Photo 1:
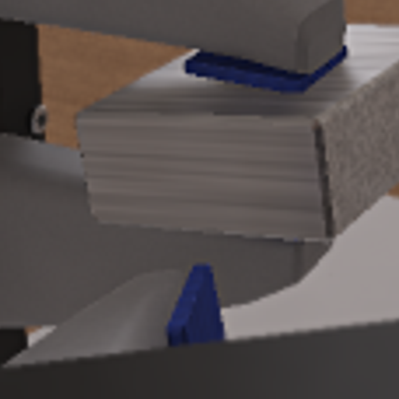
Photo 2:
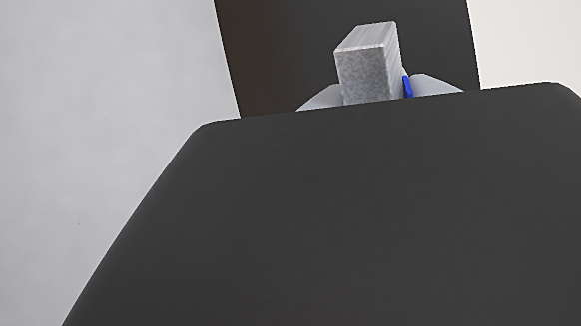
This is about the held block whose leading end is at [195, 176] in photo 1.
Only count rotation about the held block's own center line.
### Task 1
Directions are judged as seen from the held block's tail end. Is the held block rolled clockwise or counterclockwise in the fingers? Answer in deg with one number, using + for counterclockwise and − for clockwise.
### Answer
-10

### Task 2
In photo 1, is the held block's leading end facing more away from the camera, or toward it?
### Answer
toward

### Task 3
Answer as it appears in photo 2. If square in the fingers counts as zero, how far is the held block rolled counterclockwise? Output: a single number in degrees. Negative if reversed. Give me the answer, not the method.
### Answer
-10
